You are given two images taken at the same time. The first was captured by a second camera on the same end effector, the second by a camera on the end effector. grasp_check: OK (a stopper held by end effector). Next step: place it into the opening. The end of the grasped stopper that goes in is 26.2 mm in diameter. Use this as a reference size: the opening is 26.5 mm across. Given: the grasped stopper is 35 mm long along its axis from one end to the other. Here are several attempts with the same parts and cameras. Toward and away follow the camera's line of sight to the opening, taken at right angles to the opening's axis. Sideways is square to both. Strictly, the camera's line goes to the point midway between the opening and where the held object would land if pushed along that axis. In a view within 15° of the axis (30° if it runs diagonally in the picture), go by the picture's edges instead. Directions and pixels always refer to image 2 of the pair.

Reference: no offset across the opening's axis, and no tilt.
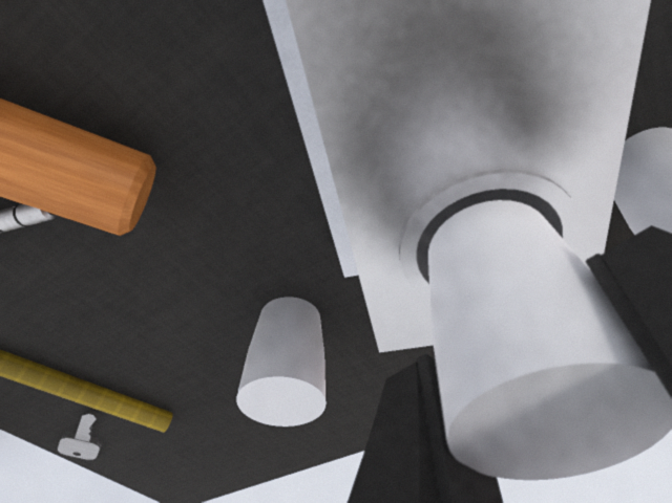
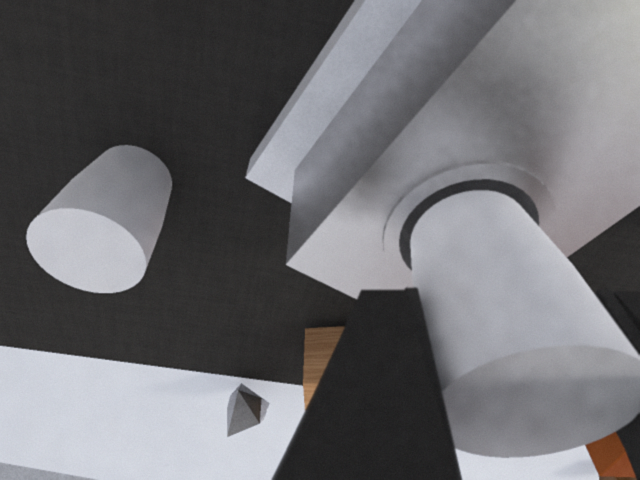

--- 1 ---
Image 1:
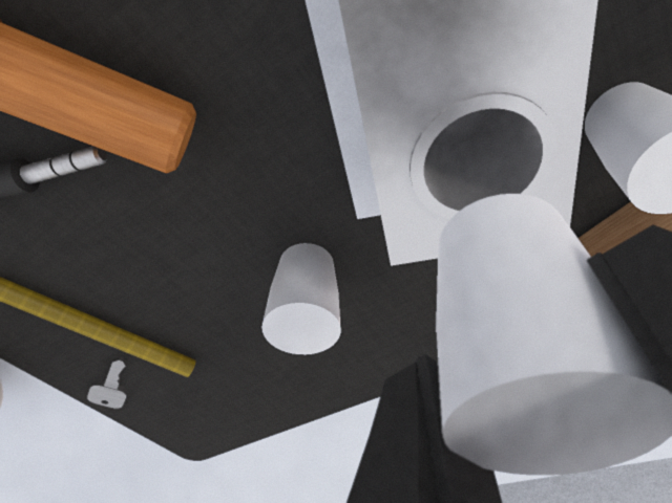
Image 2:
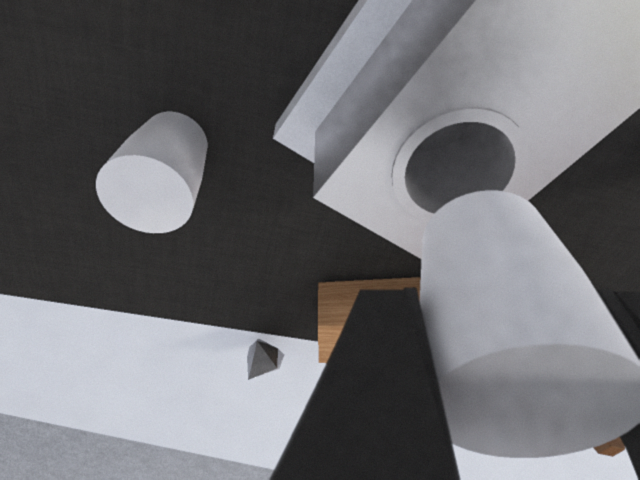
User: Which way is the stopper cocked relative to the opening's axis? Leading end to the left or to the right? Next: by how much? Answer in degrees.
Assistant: 4° right
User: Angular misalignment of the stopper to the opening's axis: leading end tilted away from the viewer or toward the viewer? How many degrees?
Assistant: 3° away

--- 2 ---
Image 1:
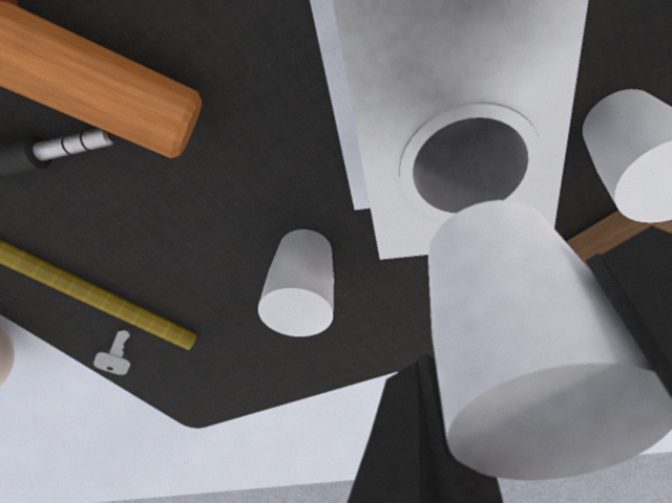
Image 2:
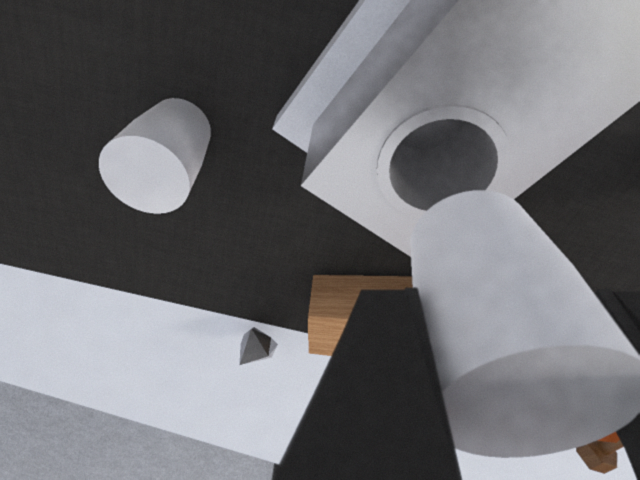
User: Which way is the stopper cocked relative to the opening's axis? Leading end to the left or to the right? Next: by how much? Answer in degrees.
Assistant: 4° left
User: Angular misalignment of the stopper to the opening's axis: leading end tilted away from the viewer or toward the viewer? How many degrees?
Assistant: 2° toward

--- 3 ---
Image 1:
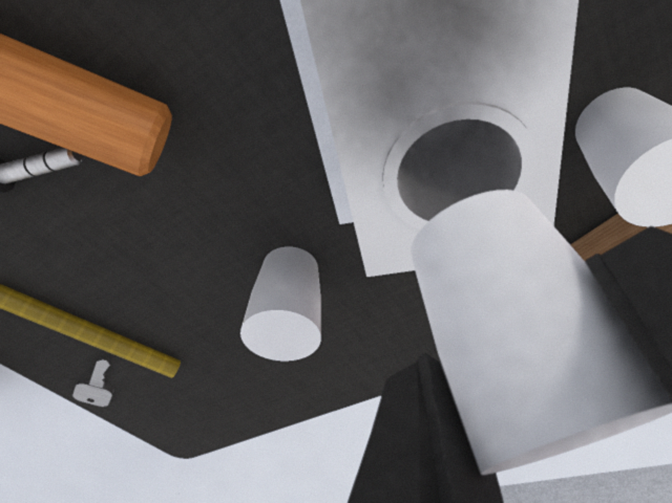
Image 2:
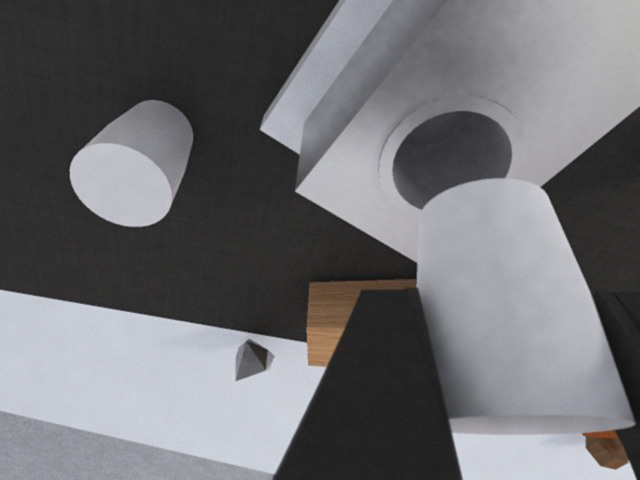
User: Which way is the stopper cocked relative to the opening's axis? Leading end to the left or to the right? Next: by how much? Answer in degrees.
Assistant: 10° right
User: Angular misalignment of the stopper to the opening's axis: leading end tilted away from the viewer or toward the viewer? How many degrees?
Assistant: 19° toward

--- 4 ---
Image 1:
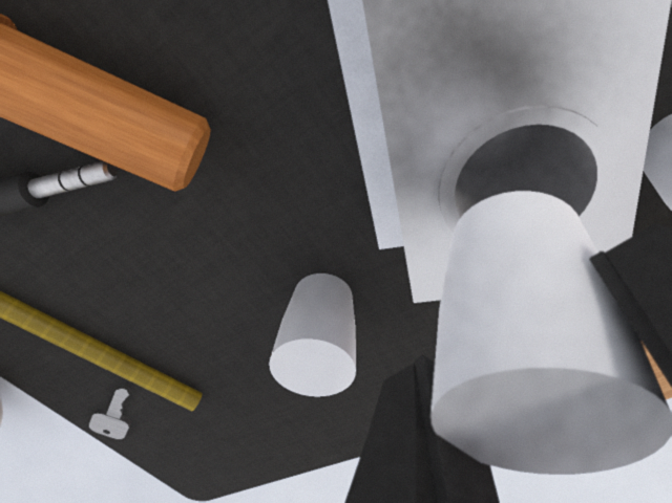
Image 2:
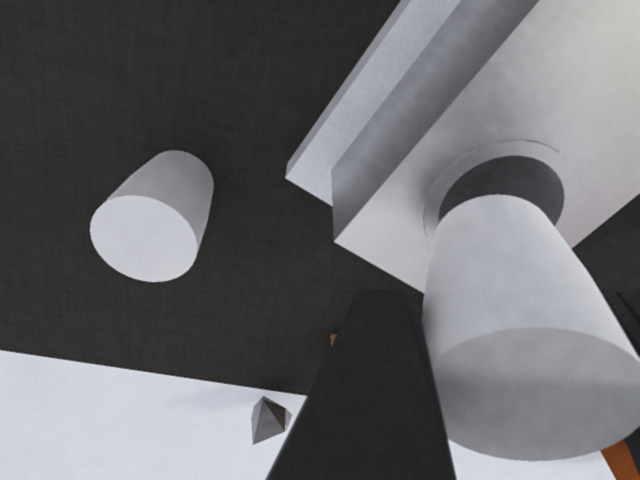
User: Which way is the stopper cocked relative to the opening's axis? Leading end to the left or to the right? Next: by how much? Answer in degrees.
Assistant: 9° right
